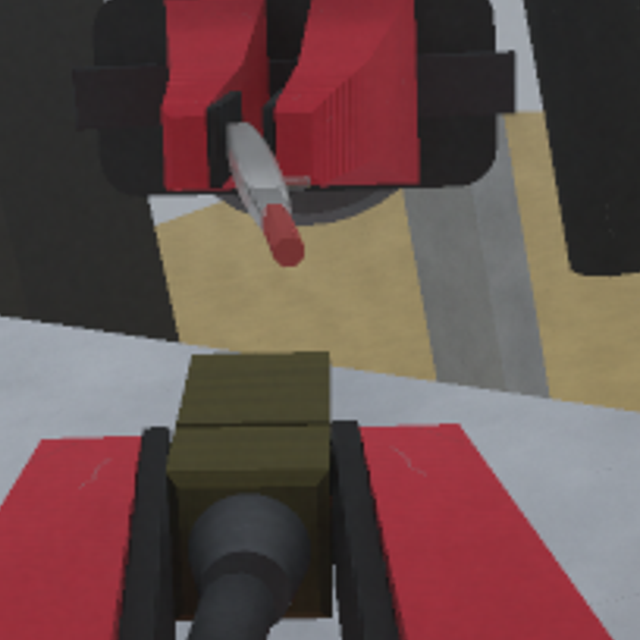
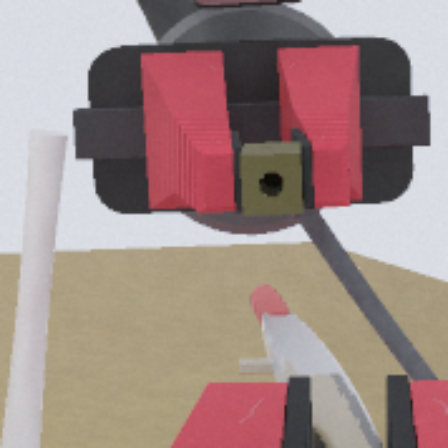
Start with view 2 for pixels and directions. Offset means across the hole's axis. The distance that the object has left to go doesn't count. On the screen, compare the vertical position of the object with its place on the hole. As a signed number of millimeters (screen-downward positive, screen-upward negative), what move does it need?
-6.2 mm
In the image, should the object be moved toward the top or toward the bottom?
Top
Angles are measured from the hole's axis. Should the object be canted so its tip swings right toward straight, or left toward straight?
Right
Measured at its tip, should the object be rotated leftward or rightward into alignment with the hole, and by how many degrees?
Rightward, 7°
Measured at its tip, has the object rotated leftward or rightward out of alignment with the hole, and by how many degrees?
Leftward, 7°
